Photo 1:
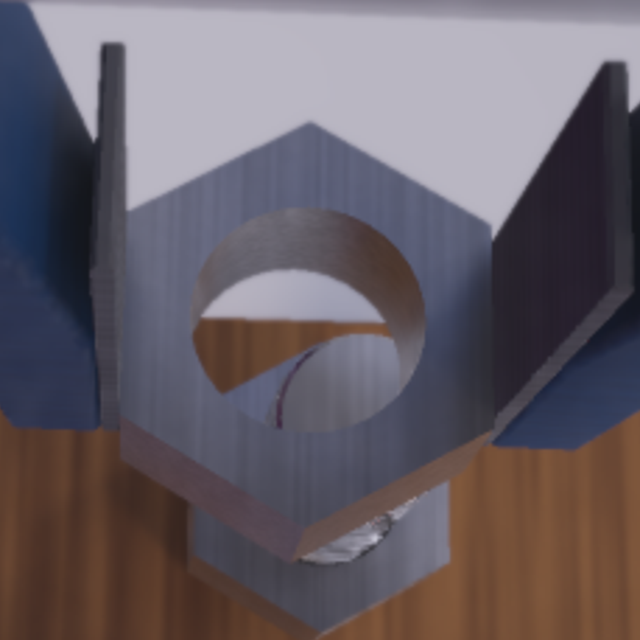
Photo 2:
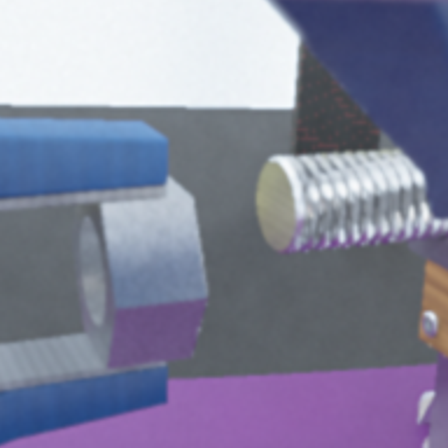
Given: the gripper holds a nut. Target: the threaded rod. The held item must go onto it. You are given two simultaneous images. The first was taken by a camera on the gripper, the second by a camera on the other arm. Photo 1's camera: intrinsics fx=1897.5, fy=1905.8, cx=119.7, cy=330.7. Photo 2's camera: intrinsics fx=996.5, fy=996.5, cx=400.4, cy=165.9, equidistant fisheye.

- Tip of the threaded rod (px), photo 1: (366, 420)
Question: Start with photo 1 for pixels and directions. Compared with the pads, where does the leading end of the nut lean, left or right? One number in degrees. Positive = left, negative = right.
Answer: 0
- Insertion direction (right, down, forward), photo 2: [0.84, -0.05, 0.55]
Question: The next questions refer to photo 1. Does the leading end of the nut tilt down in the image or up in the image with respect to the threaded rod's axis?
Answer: Down
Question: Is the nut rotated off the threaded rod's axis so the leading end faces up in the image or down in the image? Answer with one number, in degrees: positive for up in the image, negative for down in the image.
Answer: -3
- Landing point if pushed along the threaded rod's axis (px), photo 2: (273, 253)
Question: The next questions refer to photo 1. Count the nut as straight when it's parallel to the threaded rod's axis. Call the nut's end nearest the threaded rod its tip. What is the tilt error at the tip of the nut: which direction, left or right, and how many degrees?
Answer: Right, 2°
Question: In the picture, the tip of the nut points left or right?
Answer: right
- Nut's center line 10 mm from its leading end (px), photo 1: (303, 333)
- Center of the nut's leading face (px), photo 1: (292, 371)
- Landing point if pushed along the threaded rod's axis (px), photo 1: (271, 416)
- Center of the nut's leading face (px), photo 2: (177, 262)
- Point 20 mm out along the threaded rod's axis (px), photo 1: (405, 365)
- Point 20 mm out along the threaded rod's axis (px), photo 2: (157, 214)
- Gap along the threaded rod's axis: 16.6 mm
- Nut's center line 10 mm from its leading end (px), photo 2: (114, 269)
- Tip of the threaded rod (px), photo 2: (276, 205)
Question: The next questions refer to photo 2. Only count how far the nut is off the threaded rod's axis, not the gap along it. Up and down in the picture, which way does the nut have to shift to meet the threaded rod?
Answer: Up
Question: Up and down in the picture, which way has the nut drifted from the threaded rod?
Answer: Down
